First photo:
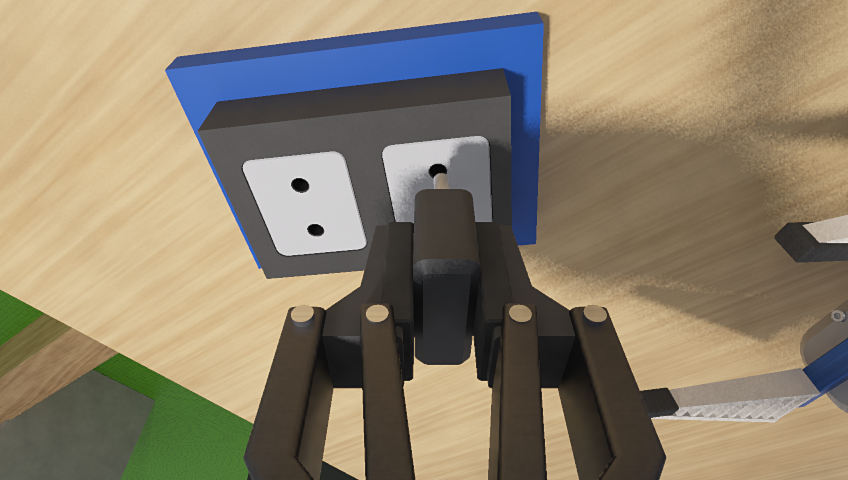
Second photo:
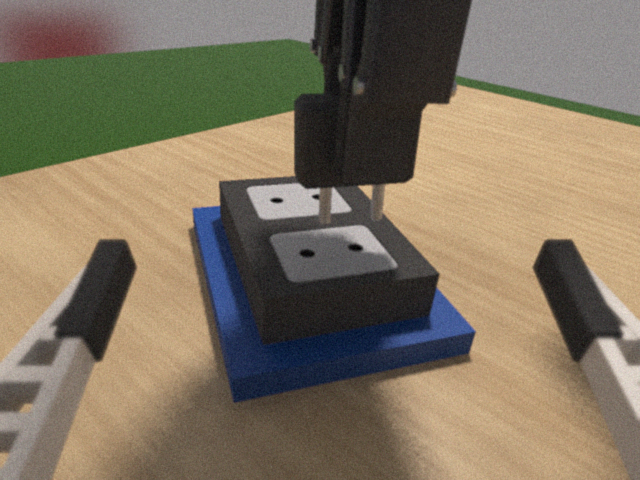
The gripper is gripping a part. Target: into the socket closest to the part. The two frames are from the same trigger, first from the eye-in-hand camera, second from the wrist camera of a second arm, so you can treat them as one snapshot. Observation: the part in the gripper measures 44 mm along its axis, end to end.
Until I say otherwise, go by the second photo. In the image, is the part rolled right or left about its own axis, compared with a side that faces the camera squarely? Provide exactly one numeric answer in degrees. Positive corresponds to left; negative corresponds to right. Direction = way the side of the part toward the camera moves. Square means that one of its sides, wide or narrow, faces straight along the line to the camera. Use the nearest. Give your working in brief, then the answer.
Across its tip, its midline runs from (318, 222) to (381, 217)
Square to the camera, that would run from (318, 218) to (382, 222)
So it's rolled about 17° right
Answer: -17

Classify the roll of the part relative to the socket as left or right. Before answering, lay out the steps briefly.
Across its tip, its midline runs from (318, 222) to (381, 217)
Matched to the socket, that would run from (319, 224) to (379, 216)
So it's rolled about 7° left
Answer: left

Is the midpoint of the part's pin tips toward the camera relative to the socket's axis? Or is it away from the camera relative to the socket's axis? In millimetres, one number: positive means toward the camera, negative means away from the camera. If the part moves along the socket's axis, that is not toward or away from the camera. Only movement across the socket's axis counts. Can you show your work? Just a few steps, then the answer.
The second photo: tip at (350, 220), socket at (331, 250)
The first photo: tip at (440, 203), socket at (440, 195)
Let g be the gap along the axis, d the offset away from the second photo's camera, and s the offset to the right in the second photo
s ≈ 5.5 mm
In the second photo it looks 11.4 mm out along the axis: 0.85 g + 0.52 d - 0.01 s = 11.4
In the first photo it looks -0.2 mm across the axis (right is positive): -0.94 d + 0.35 s = -0.2
Solving: g = 12.1 mm, d = 2.3 mm
Answer: -2.3

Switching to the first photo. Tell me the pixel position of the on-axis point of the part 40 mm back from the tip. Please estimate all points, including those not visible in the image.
(444, 310)

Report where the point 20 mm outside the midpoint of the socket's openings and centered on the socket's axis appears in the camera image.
(442, 236)

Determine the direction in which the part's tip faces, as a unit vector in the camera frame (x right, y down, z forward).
[0.00, -0.69, 0.72]

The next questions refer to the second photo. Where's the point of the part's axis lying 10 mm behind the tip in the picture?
(352, 195)

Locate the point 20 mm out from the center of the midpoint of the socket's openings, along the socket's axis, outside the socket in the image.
(336, 201)

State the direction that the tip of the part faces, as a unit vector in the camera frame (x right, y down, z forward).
[-0.03, 0.86, 0.51]

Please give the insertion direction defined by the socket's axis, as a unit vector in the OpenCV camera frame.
[-0.07, 0.86, 0.51]

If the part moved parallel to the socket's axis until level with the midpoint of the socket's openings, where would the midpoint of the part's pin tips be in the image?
(347, 248)

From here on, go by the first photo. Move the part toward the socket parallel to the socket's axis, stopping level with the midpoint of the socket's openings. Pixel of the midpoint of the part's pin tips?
(439, 180)
